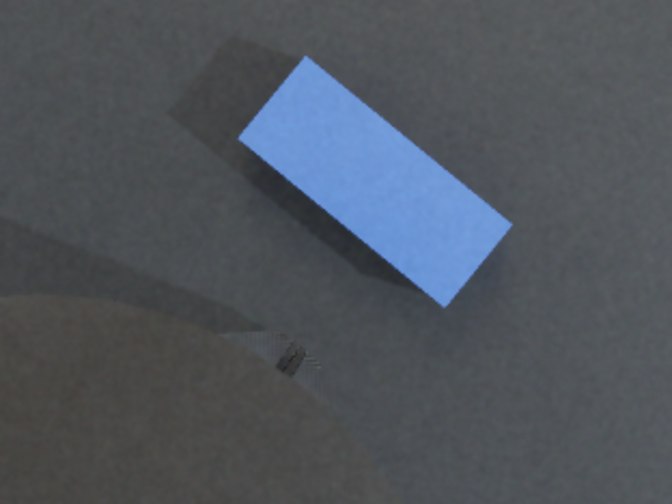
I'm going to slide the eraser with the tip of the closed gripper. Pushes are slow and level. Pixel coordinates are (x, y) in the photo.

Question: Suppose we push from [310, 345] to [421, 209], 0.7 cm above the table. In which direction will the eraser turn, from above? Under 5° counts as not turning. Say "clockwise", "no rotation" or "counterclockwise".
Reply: counterclockwise

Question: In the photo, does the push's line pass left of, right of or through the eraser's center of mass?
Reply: Right of it

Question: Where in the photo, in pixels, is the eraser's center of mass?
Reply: [376, 181]

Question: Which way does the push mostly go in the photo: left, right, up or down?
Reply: up
